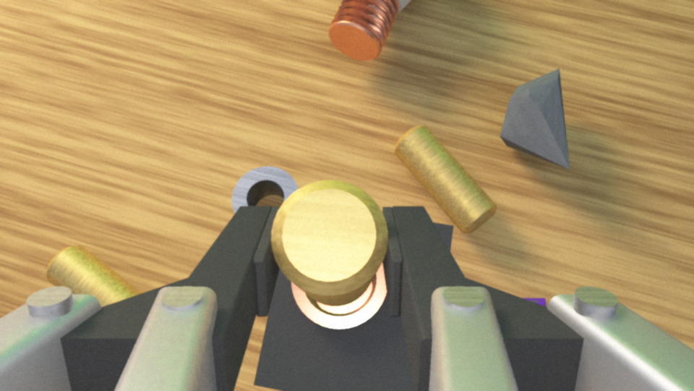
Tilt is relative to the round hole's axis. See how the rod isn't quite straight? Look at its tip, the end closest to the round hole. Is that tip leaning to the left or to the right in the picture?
Left
